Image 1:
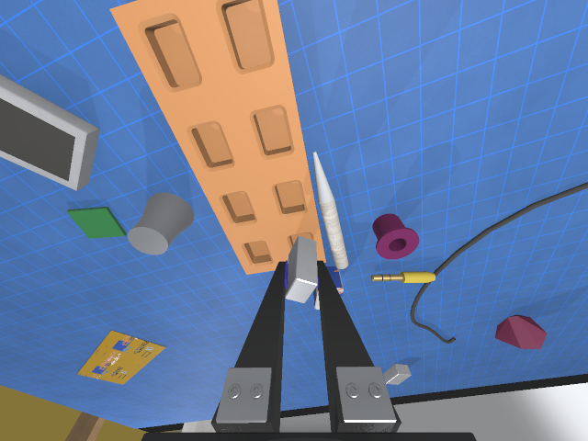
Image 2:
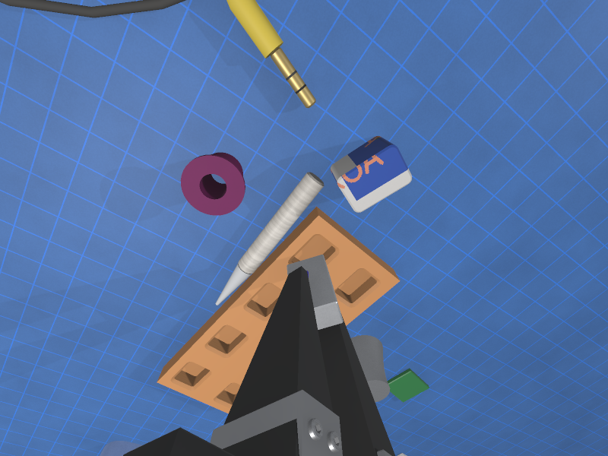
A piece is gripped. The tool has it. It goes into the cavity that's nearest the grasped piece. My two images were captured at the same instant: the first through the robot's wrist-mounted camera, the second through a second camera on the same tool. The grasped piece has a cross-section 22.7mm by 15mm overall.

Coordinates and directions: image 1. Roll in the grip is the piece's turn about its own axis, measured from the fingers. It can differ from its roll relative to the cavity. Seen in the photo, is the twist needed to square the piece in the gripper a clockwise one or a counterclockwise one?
It's a counterclockwise twist.

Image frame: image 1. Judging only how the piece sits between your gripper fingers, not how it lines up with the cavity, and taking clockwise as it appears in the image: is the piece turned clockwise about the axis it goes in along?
Yes

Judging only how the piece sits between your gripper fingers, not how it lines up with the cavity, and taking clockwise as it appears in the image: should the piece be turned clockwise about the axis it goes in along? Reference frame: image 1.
No

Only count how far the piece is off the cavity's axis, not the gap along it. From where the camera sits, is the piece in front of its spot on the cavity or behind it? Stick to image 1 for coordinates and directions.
in front

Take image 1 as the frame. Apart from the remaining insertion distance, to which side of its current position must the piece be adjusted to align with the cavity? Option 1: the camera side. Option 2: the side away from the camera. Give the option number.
2

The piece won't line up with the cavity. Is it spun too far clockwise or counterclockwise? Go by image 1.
It's spun 32° too far clockwise.

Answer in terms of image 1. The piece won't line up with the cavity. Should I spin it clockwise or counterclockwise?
Spin it 32° counterclockwise.

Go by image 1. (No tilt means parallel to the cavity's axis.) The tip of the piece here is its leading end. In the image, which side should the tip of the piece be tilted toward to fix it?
Left
